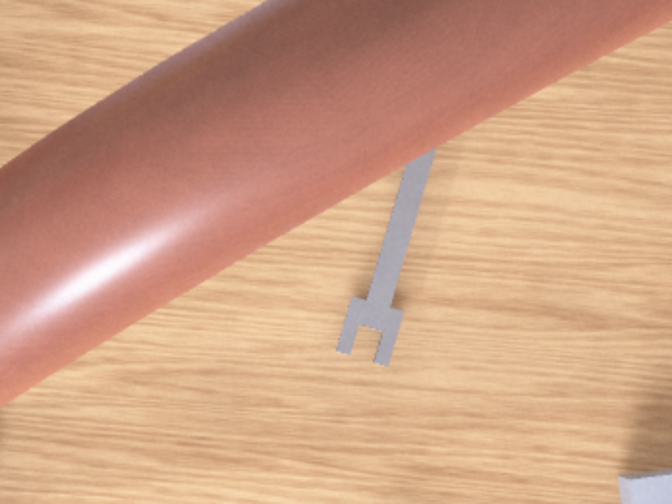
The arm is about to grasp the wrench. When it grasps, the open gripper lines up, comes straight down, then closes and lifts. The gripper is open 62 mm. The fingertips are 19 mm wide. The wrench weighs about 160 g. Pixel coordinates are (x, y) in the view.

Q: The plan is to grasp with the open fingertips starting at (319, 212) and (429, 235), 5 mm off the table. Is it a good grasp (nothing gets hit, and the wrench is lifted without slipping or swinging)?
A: Yes.
